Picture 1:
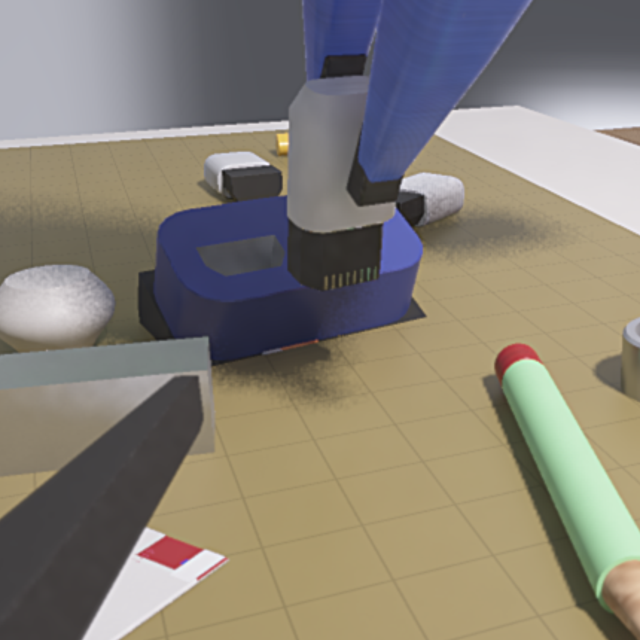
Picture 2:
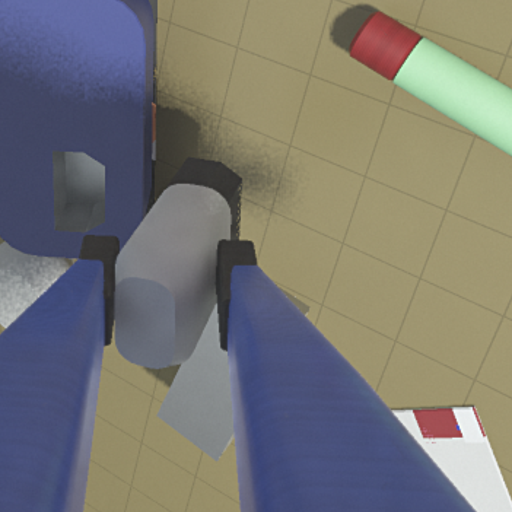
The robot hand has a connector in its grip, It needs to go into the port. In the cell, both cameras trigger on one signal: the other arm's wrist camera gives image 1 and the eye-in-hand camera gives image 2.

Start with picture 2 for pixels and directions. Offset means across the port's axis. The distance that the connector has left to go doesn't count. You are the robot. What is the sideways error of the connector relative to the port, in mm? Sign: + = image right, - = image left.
+32.2 mm

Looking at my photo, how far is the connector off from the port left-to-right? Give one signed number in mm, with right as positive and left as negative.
+32.2 mm

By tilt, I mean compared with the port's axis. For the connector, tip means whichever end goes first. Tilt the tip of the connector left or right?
Left

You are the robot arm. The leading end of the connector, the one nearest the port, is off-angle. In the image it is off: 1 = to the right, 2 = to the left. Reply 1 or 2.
1

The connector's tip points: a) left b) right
b

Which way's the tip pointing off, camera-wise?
Toward the camera.

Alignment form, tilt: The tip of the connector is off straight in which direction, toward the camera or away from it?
The tip is off straight by 3° toward the camera.

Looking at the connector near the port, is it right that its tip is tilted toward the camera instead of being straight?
Yes

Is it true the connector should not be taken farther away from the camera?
No
